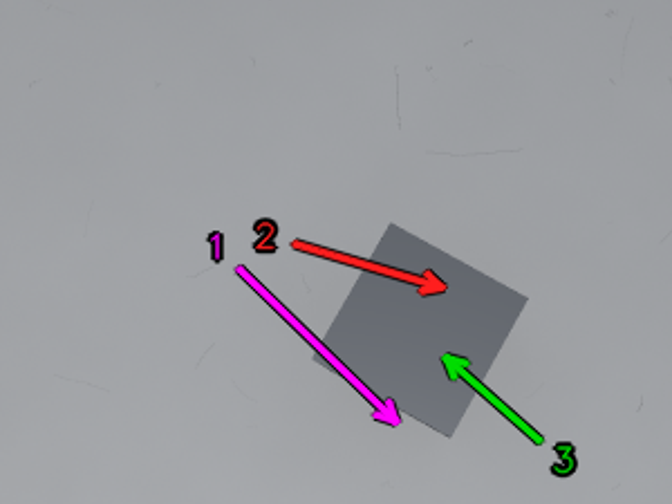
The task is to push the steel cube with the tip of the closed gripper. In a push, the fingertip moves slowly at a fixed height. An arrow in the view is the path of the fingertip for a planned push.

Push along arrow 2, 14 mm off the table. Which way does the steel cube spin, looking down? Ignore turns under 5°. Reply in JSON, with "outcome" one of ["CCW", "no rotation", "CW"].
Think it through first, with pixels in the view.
The push goes from [295, 244] to [441, 287].
In the view, it goes mostly right.
The center of mass is at [421, 338].
The push's line passes above the center of mass.
Pushing right, above the center of mass, turns it clockwise.
Answer: {"outcome": "CW"}
